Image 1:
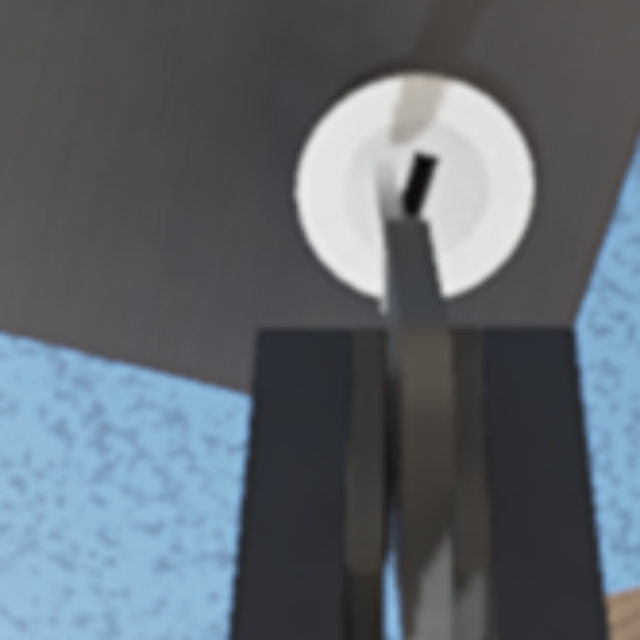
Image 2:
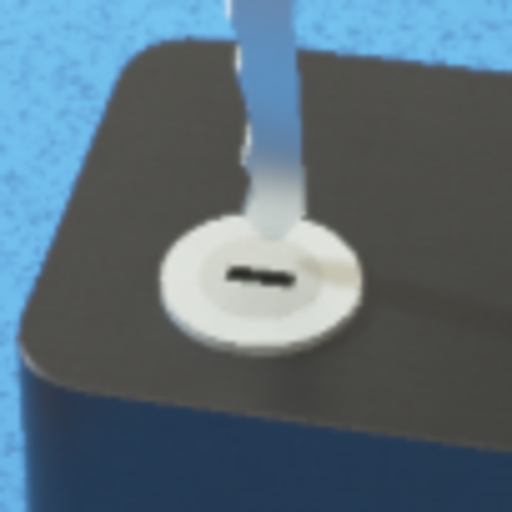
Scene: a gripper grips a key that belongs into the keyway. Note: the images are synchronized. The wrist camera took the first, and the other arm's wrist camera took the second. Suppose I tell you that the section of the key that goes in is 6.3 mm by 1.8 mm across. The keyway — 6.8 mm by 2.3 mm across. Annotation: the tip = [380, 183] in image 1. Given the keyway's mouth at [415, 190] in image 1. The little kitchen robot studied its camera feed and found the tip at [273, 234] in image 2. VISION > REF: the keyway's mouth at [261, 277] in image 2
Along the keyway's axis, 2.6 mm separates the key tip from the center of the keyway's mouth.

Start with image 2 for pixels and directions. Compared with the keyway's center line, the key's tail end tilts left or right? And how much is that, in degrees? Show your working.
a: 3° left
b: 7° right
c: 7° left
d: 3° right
Tip at [273, 234]
20 mm back along its center line: [262, 66]
If it were straight, that would be at [275, 68]
The difference has a component of 12.4 px left
At about 10.68 px/mm, that's 12.4 / 10.68 = 1.2 mm
Its tail end leans asin(1.2 / 20) = 3° that way, so its tip points right
Final answer: a
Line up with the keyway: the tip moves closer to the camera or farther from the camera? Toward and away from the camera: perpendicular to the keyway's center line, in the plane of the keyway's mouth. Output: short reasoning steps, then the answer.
Image 2: tip at [273, 234], keyway at [261, 277]
Image 1: tip at [380, 183], keyway at [415, 190]
Let g be the gap along the axis, d the offset away from image 2's camera, and s the offset to the right in image 2
s ≈ 1.1 mm
In image 2 it looks 4.1 mm out along the axis: 0.76 g + 0.65 d = 4.1
In image 1 it looks -2.6 mm across the axis (right is positive): -0.92 d + 0.38 s = -2.6
Solving: g = 2.6 mm, d = 3.3 mm
Final answer: Closer
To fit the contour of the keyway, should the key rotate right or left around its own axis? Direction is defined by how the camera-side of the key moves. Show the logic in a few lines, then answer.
Across its tip, its midline runs from [263, 235] to [282, 233]
Matched to the keyway, that would run from [263, 233] to [282, 235]
So it's rolled about 18° right
Final answer: Left
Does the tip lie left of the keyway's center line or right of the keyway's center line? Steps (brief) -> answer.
Tip at [273, 234], keyway at [261, 277]
Gap along the axis ≈ 2.6 mm
Pushed straight in, it lands at [273, 255]
Its miss has a component of 11.7 px right
Scale that way ≈ 10.22 px/mm
Offset = 11.7 / 10.22 = 1.1 mm
Final answer: Right
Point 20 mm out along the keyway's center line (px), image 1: [439, 271]
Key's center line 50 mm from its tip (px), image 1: [422, 477]
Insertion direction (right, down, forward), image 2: [0.00, 0.85, 0.52]
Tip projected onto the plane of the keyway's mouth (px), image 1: [378, 173]
